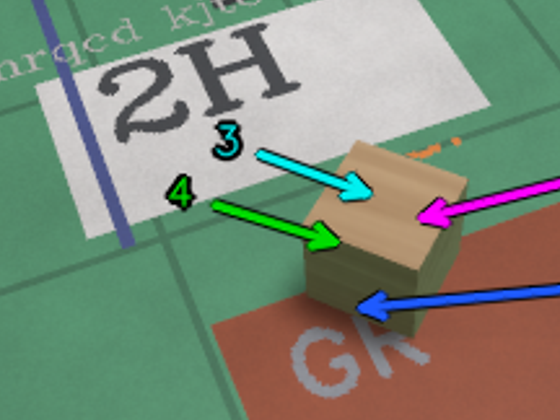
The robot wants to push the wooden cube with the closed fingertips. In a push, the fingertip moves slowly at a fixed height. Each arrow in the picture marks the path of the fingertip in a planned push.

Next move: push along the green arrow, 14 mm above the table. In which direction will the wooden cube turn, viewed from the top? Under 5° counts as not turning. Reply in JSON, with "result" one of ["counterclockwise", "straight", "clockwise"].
{"result": "counterclockwise"}
